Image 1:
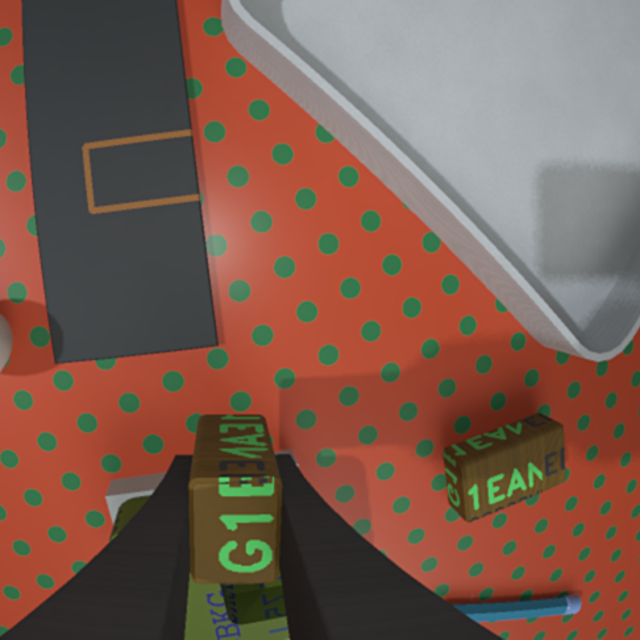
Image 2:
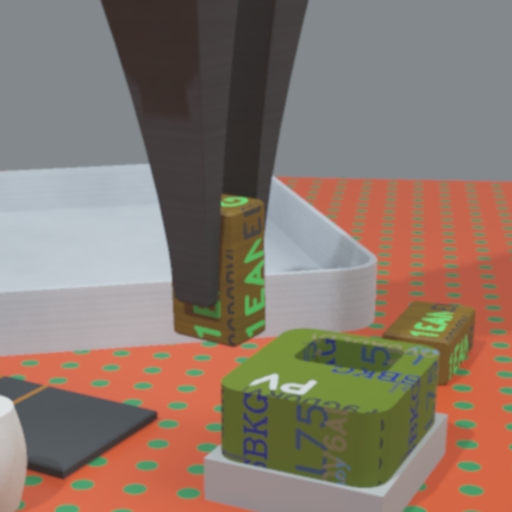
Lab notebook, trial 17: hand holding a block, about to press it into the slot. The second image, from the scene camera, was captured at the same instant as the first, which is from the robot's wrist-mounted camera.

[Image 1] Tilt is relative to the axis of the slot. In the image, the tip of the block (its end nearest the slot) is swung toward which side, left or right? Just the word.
right
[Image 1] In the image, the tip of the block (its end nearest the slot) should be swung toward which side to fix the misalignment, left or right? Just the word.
left
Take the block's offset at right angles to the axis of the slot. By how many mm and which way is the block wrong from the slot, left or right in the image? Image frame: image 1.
1 mm left
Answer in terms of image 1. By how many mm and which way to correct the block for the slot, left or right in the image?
1 mm right
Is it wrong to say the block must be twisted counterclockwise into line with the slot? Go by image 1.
No
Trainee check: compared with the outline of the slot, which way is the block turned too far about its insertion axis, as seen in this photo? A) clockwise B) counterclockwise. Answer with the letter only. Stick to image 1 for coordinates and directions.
A
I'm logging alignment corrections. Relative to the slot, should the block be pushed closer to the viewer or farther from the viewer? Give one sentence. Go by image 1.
It should be pushed farther from the viewer.
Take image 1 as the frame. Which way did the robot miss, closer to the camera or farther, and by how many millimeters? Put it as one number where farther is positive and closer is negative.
-41 mm
